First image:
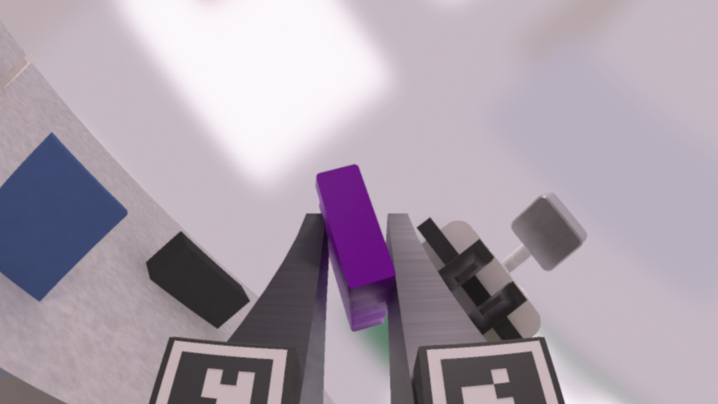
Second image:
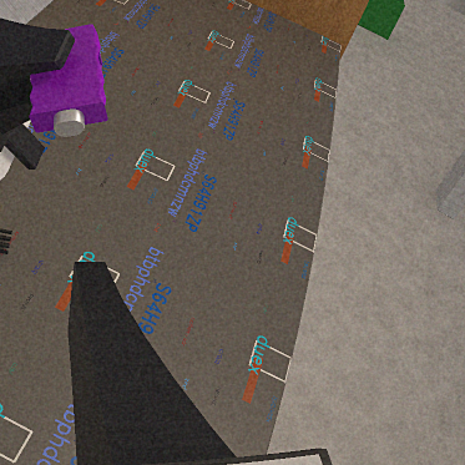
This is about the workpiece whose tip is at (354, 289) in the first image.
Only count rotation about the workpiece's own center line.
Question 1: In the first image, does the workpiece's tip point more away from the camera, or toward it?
Away

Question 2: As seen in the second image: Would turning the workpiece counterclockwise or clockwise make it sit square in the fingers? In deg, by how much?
Counterclockwise, 17°

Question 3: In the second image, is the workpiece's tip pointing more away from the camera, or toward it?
Toward

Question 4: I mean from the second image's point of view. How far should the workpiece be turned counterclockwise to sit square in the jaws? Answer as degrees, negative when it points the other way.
17
